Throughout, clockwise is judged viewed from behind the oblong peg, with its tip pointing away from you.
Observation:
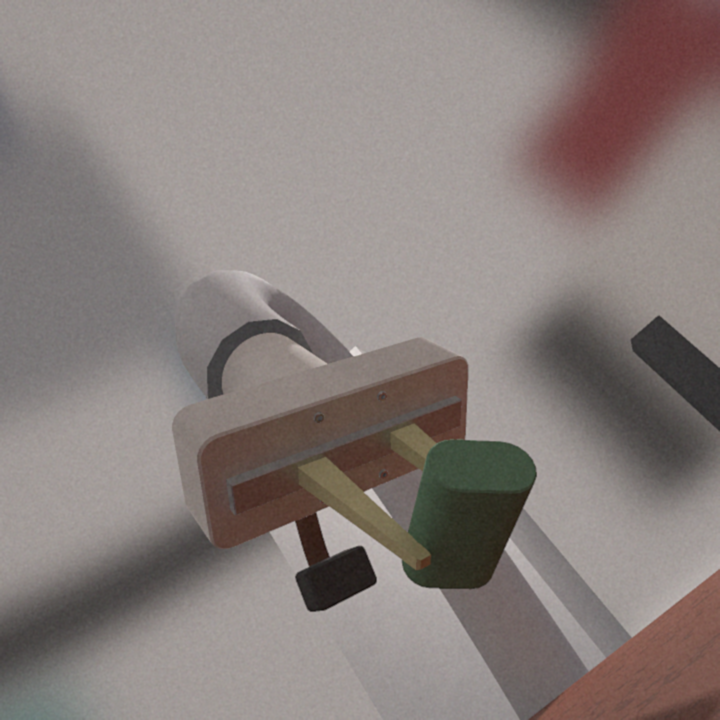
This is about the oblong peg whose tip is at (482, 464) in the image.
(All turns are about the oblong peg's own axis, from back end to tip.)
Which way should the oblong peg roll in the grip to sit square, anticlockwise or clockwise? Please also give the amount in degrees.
31° clockwise
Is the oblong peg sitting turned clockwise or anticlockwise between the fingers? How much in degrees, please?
31° anticlockwise
